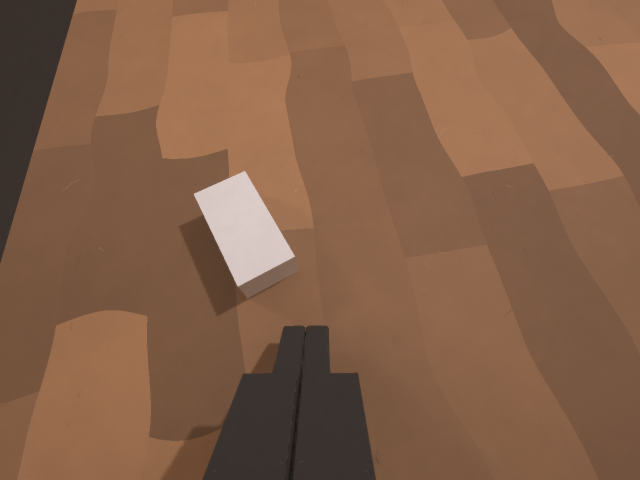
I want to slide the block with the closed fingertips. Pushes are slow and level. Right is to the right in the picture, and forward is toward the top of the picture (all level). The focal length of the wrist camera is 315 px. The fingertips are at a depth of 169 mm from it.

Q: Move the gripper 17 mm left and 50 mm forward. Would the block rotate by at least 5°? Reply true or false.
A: true

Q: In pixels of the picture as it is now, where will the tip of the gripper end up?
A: (280, 258)

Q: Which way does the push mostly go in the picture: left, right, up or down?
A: up

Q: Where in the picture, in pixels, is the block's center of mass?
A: (246, 232)

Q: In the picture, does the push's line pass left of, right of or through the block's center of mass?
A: Right of it

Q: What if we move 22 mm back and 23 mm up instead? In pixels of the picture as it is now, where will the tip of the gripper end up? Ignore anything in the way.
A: (302, 389)

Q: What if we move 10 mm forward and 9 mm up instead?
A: (305, 322)
